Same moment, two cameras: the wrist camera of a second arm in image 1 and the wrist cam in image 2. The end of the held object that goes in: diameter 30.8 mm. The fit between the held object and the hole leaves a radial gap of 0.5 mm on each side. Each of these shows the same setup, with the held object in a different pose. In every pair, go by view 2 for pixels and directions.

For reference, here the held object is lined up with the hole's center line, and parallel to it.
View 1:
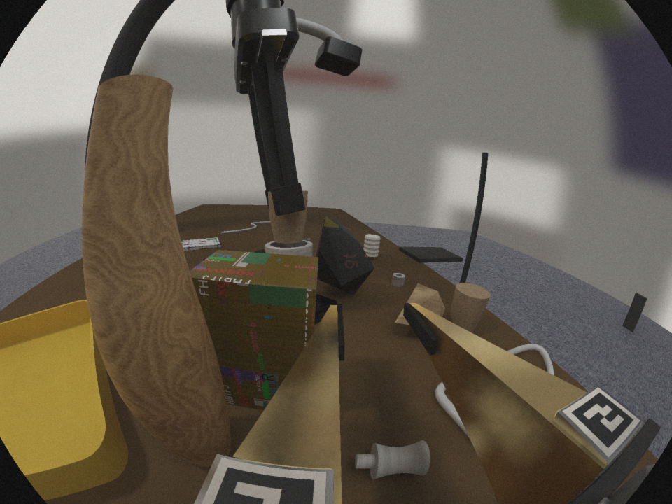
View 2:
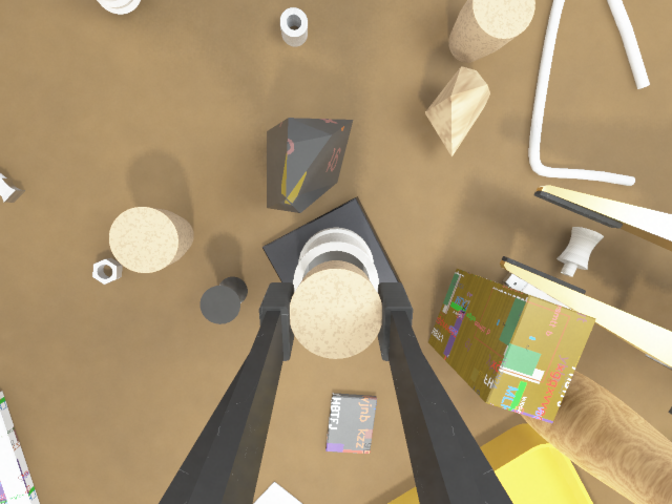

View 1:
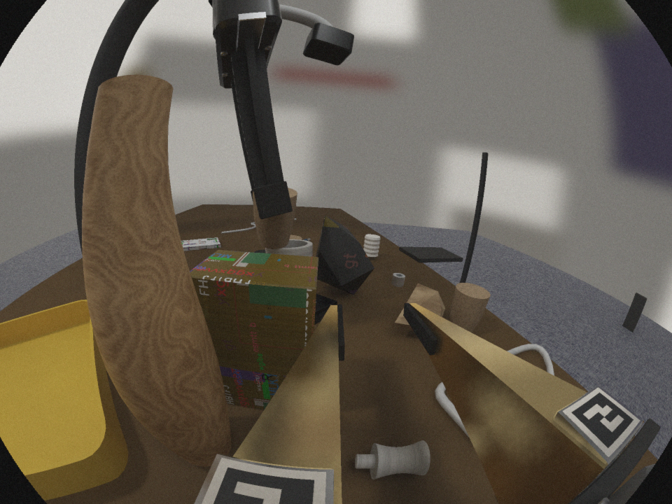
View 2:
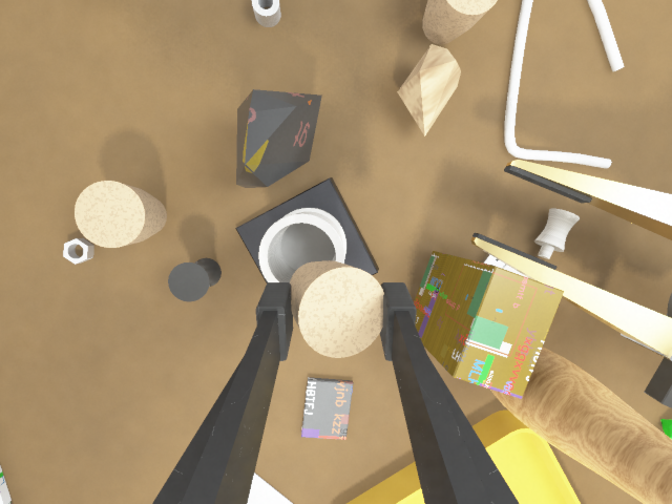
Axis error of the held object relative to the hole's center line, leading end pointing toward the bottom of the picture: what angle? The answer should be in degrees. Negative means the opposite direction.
0
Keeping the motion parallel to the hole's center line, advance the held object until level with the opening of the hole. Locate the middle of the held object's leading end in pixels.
(315, 285)

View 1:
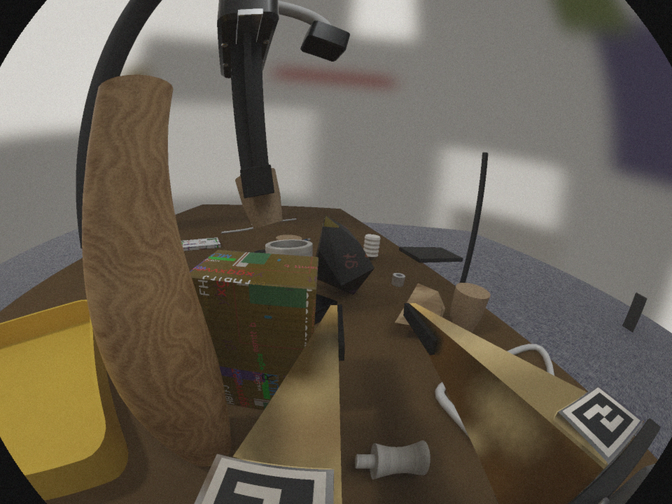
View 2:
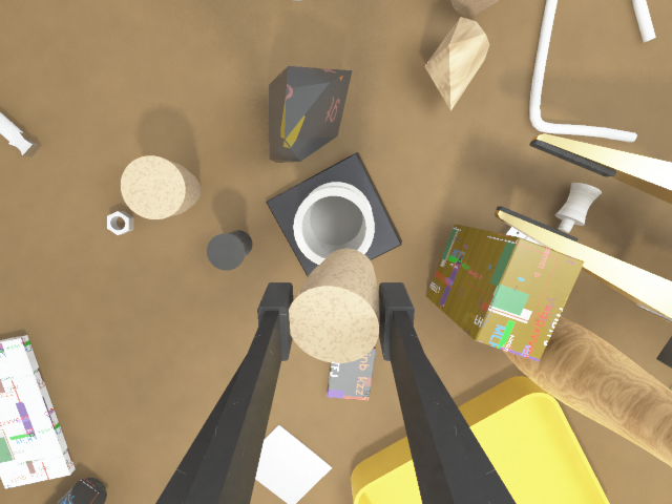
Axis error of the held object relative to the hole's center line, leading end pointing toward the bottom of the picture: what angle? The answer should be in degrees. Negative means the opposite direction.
-13
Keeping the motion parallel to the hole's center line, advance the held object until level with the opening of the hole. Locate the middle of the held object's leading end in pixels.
(348, 263)
